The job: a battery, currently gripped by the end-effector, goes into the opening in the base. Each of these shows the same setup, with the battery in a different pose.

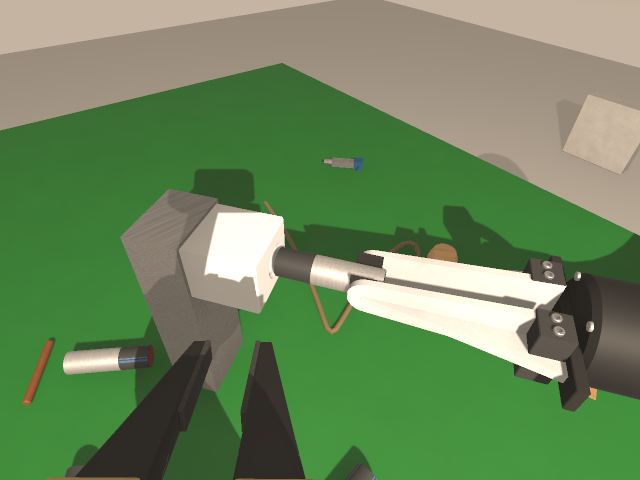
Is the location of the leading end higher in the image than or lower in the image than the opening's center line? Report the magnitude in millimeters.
0 mm

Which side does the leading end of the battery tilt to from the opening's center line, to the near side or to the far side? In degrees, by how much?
0.0°

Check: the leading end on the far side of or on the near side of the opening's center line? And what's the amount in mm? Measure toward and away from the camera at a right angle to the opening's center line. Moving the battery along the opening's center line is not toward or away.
0 mm

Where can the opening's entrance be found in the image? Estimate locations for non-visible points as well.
(275, 260)

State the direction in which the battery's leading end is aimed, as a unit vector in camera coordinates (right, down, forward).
[-0.96, -0.20, 0.20]

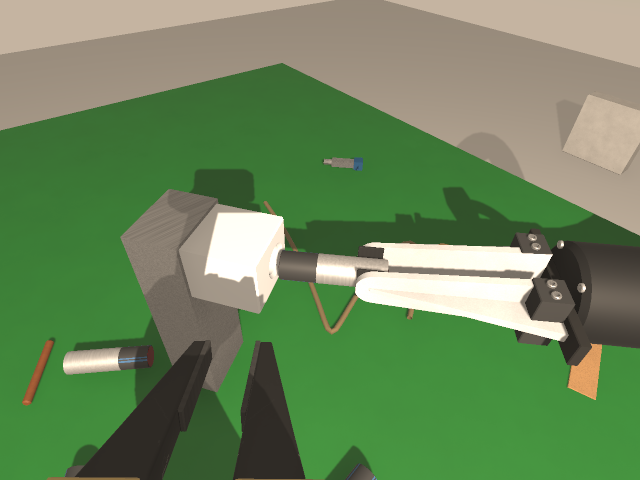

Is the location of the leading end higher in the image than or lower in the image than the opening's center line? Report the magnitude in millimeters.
lower, 2 mm

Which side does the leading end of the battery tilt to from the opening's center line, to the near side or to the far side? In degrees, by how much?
near side, 6.6°

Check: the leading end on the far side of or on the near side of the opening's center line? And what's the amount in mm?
far side, 2 mm

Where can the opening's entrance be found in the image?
(275, 260)

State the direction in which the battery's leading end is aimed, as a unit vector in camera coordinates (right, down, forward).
[-0.99, -0.09, 0.07]

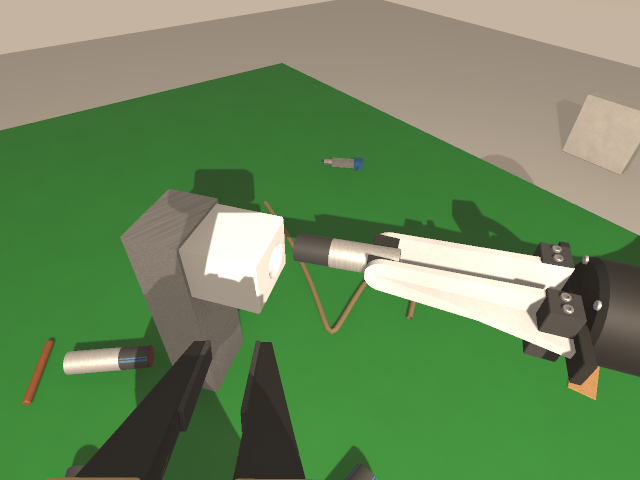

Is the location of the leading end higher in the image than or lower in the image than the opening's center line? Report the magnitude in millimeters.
higher, 11 mm

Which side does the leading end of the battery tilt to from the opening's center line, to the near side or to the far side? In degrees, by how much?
far side, 0.6°

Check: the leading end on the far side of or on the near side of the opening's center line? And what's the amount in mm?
far side, 11 mm

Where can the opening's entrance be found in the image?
(275, 260)

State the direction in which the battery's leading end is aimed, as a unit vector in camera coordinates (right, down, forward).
[-0.97, -0.16, 0.21]

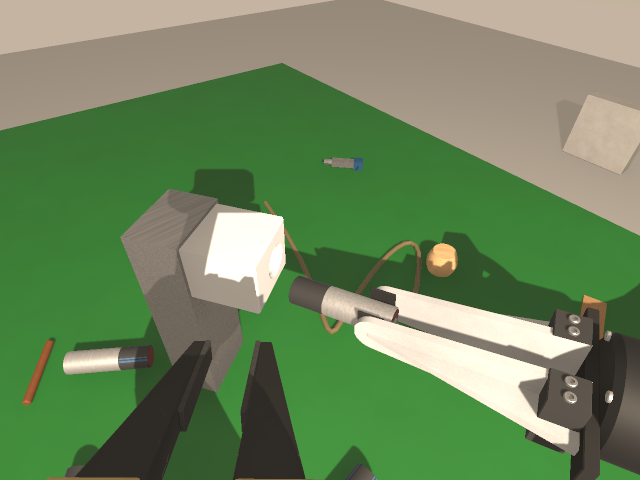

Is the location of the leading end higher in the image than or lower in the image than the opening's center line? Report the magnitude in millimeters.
lower, 15 mm

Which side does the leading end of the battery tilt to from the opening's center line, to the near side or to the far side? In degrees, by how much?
far side, 10.9°

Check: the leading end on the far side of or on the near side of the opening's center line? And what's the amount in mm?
far side, 12 mm

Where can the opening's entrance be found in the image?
(275, 260)

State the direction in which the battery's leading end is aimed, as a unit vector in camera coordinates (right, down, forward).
[-0.89, -0.25, 0.39]

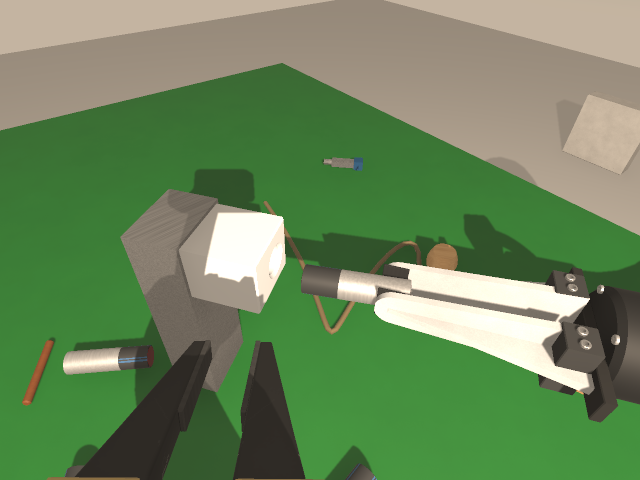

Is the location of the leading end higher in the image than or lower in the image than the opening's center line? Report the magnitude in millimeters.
lower, 7 mm

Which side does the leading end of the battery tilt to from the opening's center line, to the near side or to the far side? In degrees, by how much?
near side, 1.4°

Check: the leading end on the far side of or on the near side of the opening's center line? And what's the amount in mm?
far side, 8 mm

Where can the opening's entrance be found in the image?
(275, 260)

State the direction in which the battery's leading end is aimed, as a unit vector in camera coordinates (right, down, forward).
[-0.98, -0.14, 0.17]

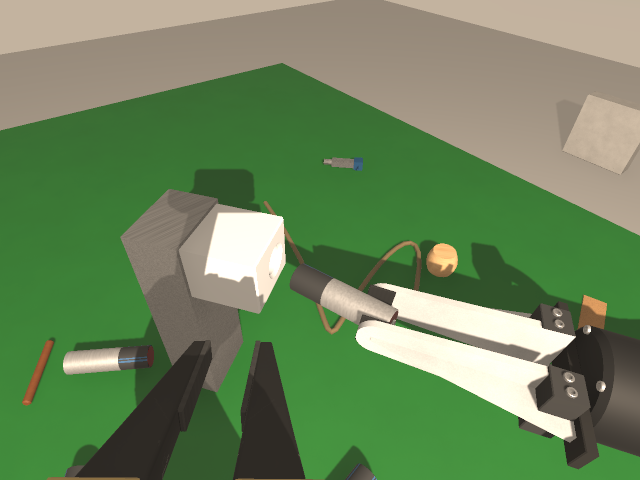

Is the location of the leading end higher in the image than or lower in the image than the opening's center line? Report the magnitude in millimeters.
lower, 7 mm

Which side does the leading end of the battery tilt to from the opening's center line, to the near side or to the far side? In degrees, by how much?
far side, 11.5°

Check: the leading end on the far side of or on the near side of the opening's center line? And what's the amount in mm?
far side, 8 mm

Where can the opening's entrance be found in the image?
(275, 260)

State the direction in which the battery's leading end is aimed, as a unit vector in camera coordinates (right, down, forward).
[-0.83, -0.38, 0.40]

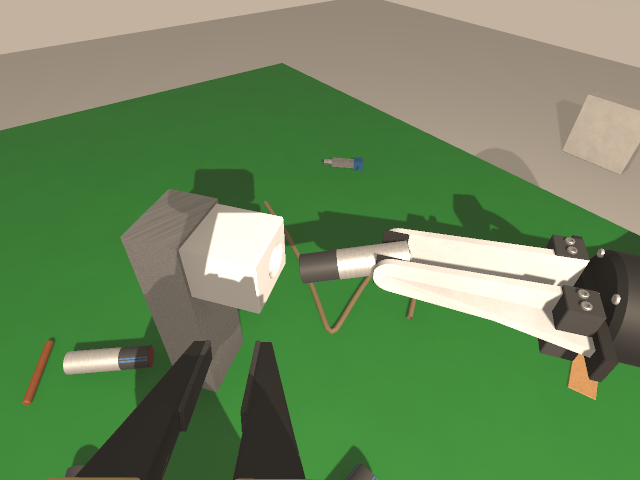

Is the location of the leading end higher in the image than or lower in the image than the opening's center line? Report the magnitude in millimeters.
lower, 2 mm

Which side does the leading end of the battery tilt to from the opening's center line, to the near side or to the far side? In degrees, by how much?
near side, 3.3°

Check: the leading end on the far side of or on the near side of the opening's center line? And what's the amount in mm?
far side, 2 mm

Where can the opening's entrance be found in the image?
(275, 260)

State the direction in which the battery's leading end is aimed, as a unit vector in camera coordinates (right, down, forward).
[-0.99, 0.13, 0.11]

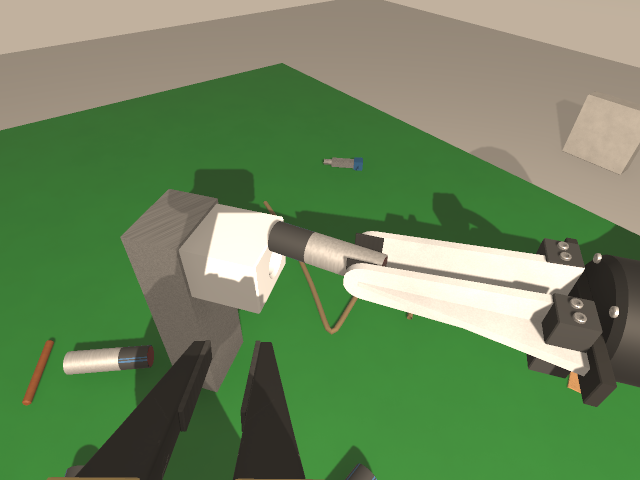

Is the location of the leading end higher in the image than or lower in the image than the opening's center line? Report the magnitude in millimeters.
higher, 14 mm

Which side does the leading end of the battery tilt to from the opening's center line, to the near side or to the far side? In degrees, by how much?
far side, 5.7°

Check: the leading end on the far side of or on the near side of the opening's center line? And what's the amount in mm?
near side, 16 mm

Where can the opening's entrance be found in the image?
(275, 260)

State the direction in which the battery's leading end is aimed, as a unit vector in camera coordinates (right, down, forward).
[-0.91, -0.29, 0.30]
